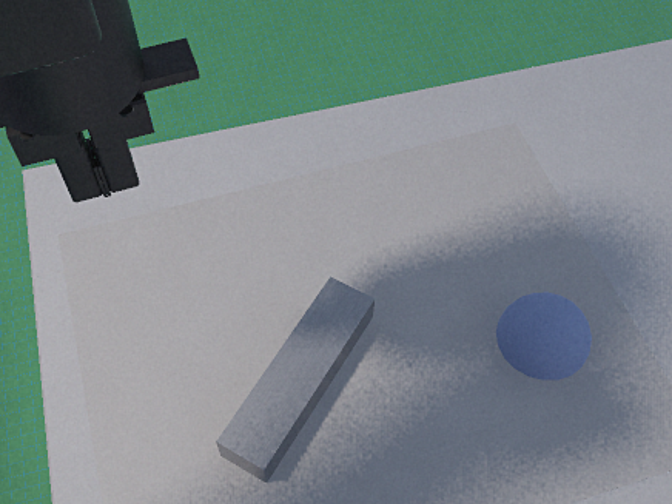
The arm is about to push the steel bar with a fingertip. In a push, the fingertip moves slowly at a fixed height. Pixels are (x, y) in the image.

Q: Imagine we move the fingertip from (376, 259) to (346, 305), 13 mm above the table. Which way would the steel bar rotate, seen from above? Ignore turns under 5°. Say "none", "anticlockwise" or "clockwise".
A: none
